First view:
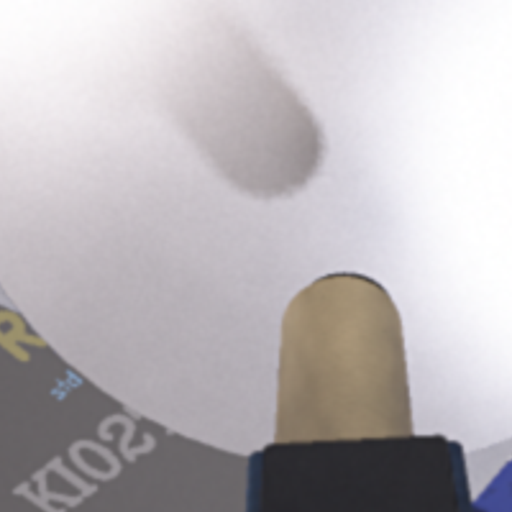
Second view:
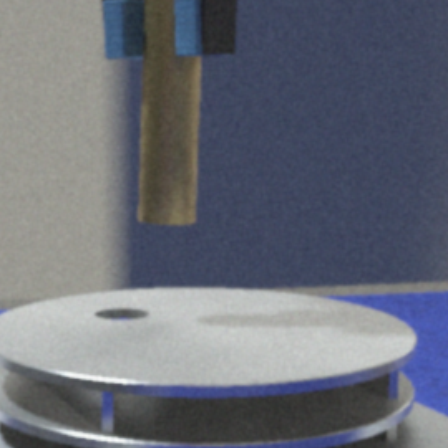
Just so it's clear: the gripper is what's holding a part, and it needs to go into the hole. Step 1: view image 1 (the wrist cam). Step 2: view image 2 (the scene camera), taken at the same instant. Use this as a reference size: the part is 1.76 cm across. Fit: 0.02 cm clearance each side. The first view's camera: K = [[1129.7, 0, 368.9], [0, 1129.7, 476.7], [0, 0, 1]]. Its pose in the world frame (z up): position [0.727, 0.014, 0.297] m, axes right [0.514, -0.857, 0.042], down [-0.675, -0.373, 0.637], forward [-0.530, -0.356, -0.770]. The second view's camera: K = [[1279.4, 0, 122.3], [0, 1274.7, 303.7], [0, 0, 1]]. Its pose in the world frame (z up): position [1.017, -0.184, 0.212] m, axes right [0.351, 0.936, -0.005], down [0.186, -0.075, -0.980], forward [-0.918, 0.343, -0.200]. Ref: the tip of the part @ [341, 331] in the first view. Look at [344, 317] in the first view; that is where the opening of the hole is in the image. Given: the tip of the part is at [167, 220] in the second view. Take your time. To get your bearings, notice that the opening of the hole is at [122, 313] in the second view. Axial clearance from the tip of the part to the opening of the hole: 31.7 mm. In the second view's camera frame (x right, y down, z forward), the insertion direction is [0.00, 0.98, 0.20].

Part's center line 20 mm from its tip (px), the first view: [343, 410]
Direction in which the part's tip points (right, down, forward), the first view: [-0.03, -0.62, 0.79]
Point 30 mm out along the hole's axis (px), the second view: [121, 221]
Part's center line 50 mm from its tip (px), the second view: [171, 56]
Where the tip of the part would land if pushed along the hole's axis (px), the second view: [166, 320]
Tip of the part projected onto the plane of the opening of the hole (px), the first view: [337, 228]

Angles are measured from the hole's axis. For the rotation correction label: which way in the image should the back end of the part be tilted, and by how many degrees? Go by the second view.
Left, 1.5°

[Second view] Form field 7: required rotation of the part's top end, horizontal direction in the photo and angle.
Left, 1.5°

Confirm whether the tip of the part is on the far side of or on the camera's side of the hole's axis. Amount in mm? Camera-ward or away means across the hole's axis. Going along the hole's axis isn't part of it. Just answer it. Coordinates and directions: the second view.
Camera's side, 9.6 mm
